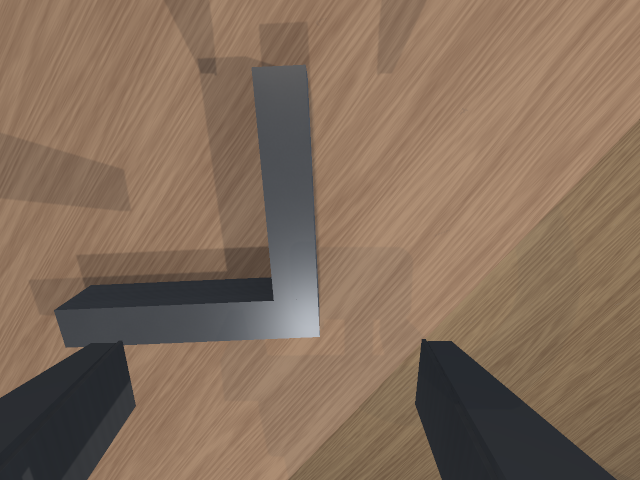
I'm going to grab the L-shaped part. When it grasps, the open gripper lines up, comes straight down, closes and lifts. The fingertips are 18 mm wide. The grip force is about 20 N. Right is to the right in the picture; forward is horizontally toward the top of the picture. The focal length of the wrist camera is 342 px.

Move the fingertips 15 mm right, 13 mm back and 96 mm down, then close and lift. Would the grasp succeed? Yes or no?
Yes

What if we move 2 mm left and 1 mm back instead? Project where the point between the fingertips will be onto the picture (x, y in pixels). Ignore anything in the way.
[263, 375]
